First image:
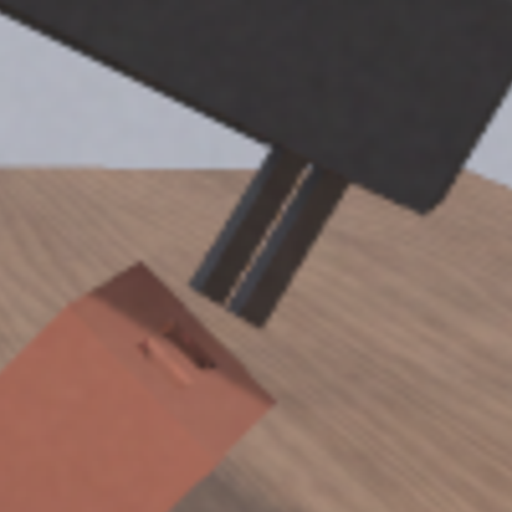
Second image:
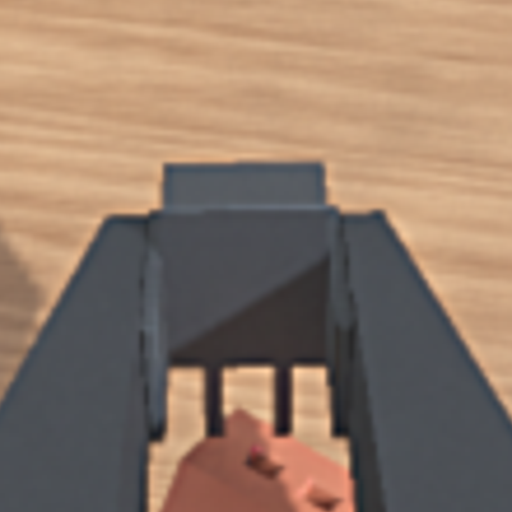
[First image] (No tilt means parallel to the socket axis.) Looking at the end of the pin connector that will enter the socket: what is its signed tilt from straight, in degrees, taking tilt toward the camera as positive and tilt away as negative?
15°
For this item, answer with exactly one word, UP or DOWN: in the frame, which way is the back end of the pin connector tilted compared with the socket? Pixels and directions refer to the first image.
UP
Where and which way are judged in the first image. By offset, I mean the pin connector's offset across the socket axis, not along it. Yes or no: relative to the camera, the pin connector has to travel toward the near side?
Yes
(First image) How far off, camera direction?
7.2 mm too far from the camera.
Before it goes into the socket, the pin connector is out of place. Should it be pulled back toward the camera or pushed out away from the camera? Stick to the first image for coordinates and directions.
Pulled back
